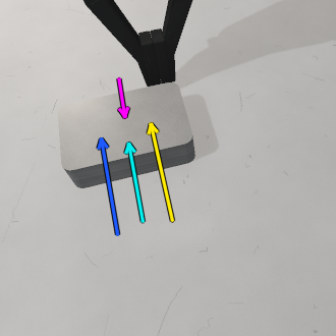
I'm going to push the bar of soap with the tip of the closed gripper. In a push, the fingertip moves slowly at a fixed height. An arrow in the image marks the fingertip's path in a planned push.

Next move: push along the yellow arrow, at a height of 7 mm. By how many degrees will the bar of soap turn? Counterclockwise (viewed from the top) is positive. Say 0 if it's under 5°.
25
